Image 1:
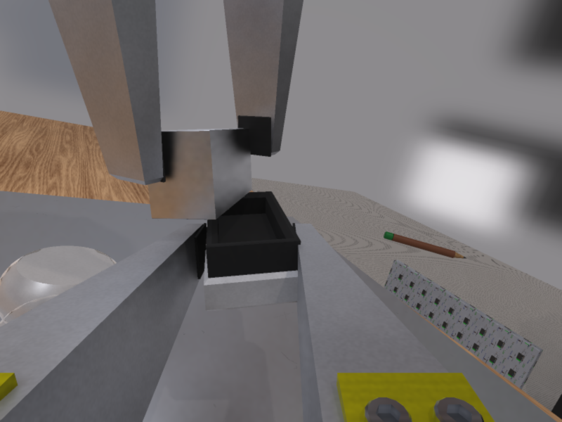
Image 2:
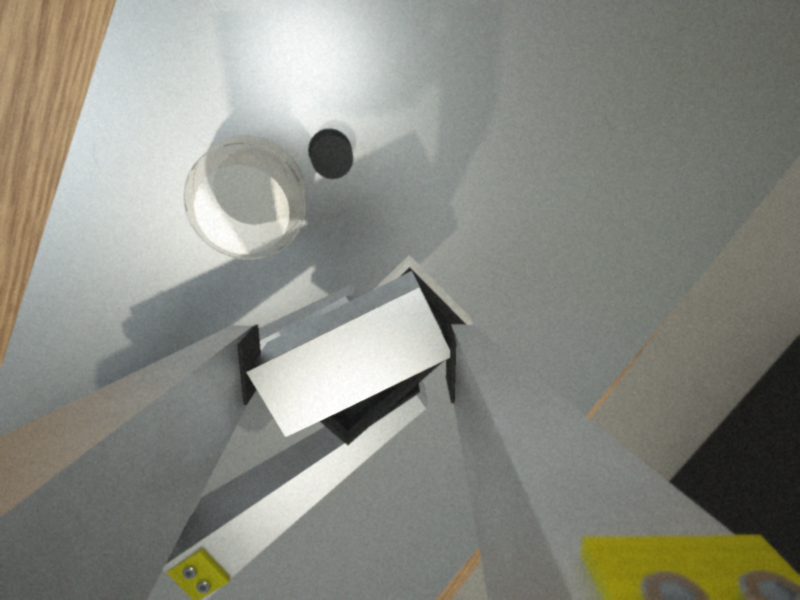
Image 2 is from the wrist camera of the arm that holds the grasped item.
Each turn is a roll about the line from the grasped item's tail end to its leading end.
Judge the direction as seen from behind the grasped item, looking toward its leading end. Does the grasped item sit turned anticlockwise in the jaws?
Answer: Yes

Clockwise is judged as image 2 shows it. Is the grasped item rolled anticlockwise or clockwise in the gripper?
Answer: Anticlockwise

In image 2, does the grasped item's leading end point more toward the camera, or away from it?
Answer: Away

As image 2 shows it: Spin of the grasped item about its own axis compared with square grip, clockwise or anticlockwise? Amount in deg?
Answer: Anticlockwise, 26°

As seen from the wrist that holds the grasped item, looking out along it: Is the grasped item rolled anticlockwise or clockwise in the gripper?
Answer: Anticlockwise
